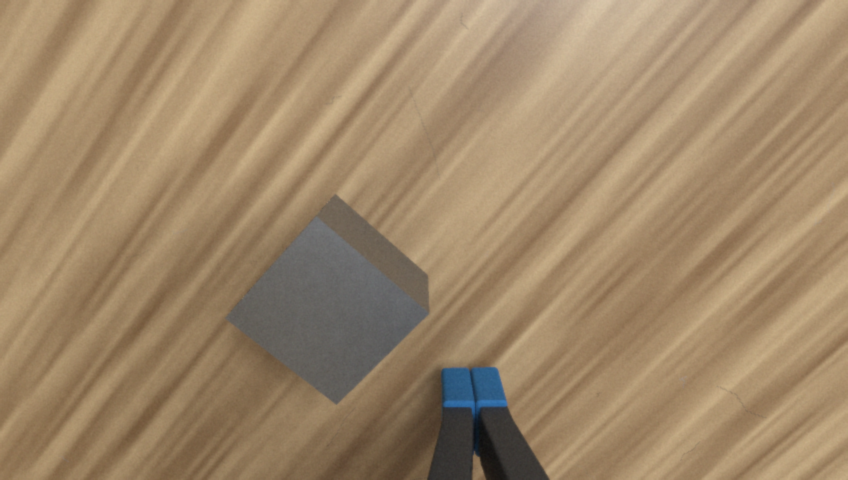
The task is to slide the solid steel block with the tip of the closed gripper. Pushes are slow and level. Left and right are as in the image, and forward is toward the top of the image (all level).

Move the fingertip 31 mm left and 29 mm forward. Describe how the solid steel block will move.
It slides along with almost no turn.

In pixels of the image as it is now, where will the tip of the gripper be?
(354, 297)

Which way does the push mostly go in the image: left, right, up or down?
left

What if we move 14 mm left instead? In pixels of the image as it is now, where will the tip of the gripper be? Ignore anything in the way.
(419, 393)
